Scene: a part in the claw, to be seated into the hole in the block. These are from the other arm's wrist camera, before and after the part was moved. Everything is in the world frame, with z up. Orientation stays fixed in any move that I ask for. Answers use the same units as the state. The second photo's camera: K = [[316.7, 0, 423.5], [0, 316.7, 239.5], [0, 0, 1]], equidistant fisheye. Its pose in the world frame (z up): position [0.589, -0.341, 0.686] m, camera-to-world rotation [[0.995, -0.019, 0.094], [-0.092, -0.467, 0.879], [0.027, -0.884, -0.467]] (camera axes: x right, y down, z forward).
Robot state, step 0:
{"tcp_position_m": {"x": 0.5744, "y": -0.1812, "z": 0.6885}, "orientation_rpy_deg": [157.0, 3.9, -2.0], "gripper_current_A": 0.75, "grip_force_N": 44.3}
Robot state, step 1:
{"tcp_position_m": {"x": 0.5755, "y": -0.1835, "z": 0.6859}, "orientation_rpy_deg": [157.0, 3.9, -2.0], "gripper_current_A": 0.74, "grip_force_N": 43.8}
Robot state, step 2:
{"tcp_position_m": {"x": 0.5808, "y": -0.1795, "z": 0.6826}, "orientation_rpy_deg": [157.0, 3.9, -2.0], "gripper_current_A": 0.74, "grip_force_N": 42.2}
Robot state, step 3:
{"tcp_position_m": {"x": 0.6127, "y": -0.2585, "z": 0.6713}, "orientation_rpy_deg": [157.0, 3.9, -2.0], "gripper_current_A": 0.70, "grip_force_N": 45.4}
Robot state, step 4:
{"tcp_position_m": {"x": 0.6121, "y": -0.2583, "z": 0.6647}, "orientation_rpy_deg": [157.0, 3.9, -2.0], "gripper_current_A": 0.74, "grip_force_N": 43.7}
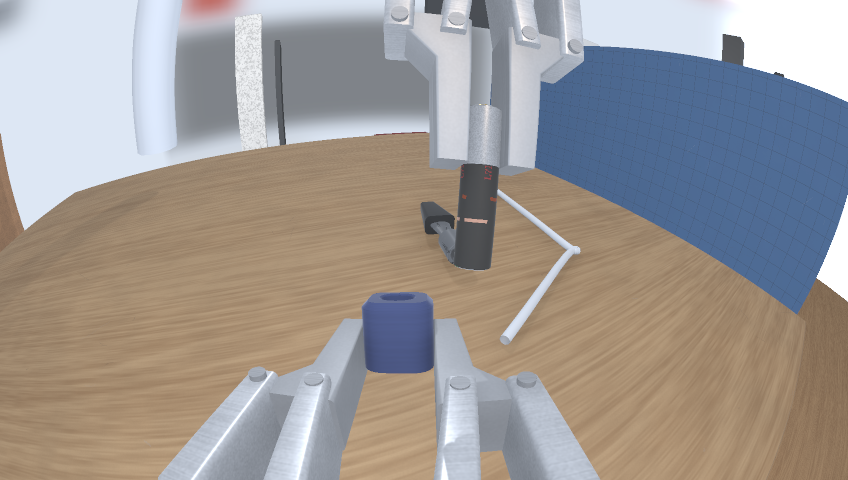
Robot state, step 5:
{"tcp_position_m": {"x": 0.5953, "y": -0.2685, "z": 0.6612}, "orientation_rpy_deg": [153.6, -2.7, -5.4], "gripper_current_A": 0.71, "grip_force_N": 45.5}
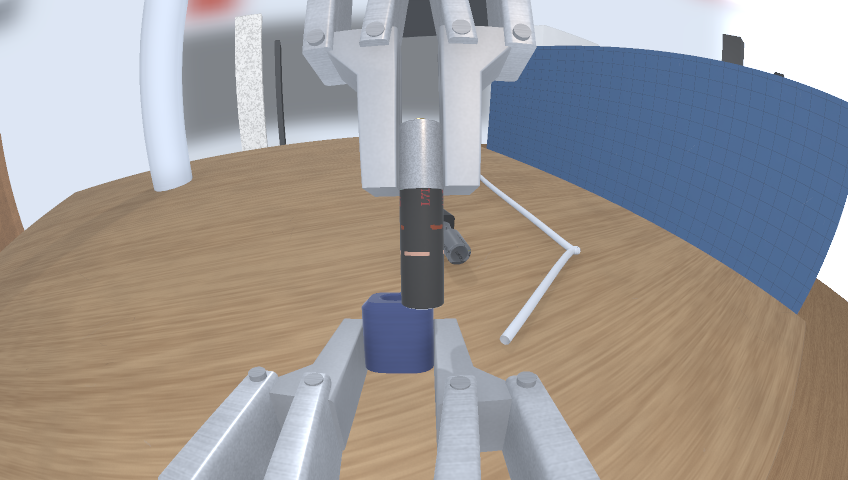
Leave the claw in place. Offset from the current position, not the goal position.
{"x": 0.0000, "y": 0.0000, "z": 0.0000}
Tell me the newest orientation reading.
[153.6, -2.7, -5.4]
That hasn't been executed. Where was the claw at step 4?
{"x": 0.6121, "y": -0.2583, "z": 0.6647}
